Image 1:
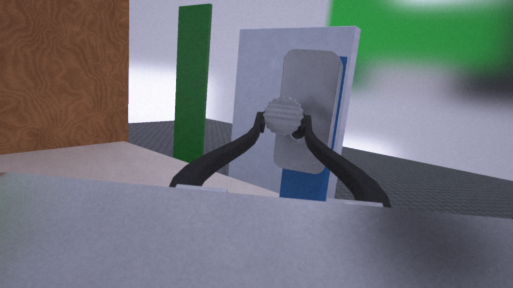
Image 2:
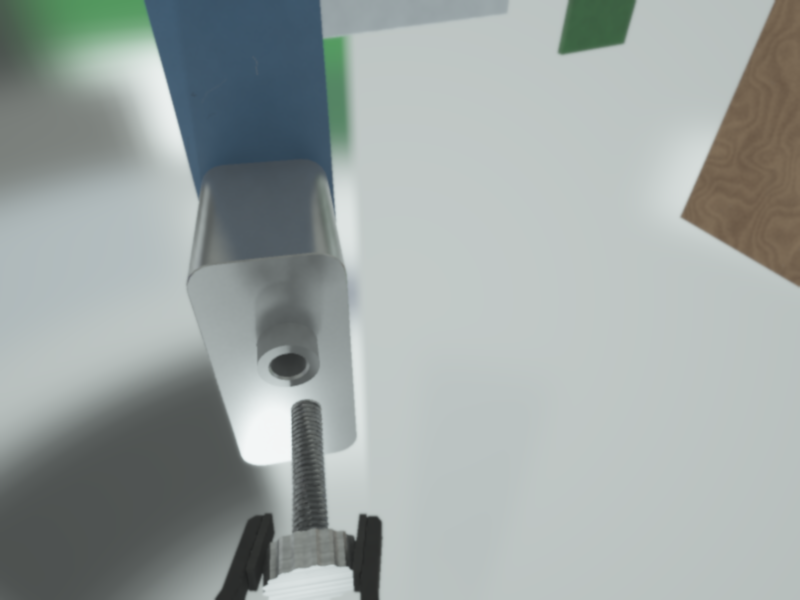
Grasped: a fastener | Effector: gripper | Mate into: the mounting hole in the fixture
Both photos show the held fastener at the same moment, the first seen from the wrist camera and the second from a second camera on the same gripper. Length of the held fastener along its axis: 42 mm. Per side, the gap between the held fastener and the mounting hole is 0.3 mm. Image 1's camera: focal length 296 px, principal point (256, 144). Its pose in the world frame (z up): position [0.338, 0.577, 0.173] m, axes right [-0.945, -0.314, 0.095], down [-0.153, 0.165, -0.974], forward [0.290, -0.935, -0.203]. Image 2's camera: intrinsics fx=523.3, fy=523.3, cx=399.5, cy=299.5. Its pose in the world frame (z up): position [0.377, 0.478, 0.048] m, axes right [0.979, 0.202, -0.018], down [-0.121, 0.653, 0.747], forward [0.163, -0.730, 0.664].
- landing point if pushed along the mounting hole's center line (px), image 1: (296, 112)
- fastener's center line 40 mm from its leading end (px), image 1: (283, 116)
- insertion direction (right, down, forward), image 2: [-0.20, -0.65, 0.73]
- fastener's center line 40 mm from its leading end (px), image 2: (312, 572)

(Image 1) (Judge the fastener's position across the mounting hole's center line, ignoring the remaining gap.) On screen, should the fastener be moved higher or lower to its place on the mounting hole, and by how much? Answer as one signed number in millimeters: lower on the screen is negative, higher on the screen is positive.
-13 mm

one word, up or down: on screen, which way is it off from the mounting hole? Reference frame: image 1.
up
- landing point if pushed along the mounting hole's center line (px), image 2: (305, 399)

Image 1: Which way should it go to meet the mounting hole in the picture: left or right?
Right

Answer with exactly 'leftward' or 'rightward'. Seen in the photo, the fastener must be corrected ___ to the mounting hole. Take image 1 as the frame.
rightward
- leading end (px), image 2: (306, 407)
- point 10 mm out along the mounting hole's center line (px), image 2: (291, 399)
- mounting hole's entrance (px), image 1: (297, 132)
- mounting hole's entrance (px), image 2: (288, 367)

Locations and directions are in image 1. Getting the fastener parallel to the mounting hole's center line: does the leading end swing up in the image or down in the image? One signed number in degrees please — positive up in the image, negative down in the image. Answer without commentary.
1

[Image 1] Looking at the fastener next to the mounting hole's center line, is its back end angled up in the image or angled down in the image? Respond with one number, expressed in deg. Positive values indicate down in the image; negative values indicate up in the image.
-1
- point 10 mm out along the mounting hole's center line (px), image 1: (294, 135)

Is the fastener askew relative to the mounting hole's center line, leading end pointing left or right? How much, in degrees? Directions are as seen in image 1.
left, 2 degrees

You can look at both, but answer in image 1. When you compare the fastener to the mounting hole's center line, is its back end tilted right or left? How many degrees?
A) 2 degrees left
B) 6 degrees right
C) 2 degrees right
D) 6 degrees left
C
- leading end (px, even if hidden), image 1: (295, 112)
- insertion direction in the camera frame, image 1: [0.31, -0.16, 0.94]
